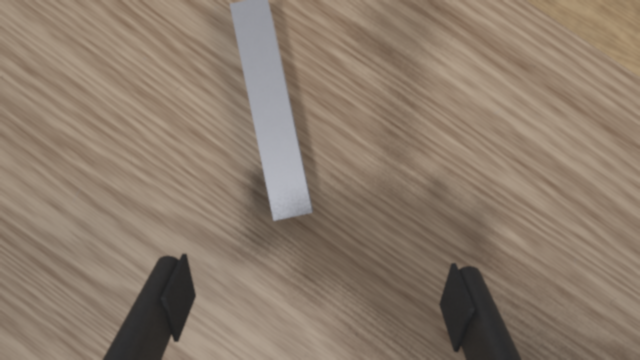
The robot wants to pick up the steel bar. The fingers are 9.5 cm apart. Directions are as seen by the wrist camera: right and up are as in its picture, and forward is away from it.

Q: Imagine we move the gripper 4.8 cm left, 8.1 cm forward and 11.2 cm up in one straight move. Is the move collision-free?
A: Yes

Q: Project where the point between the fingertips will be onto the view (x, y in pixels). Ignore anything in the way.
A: (238, 55)

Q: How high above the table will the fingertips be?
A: 1.2 cm
